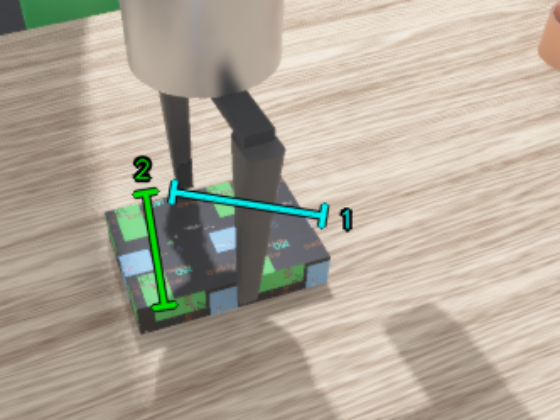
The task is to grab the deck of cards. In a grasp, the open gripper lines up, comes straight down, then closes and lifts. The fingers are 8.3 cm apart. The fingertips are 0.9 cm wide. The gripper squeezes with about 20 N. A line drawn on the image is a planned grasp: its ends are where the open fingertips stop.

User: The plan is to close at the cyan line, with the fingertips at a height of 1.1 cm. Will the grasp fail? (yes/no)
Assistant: yes
